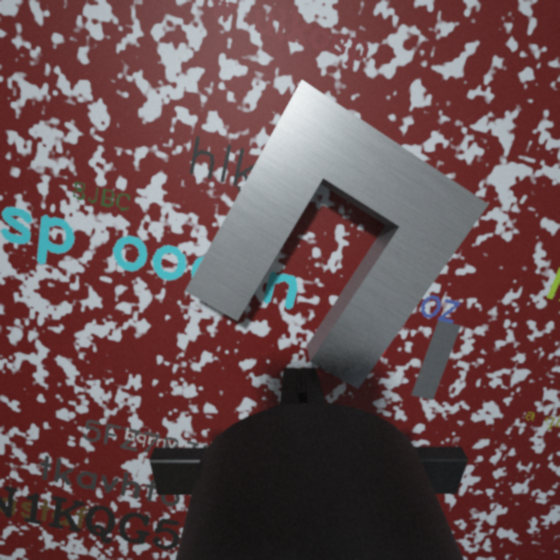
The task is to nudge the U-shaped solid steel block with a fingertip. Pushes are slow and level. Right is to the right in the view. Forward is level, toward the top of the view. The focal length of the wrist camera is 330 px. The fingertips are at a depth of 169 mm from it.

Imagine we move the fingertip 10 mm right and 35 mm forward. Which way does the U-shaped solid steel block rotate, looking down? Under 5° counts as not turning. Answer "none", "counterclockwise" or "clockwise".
none

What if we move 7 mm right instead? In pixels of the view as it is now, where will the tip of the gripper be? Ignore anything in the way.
[313, 375]
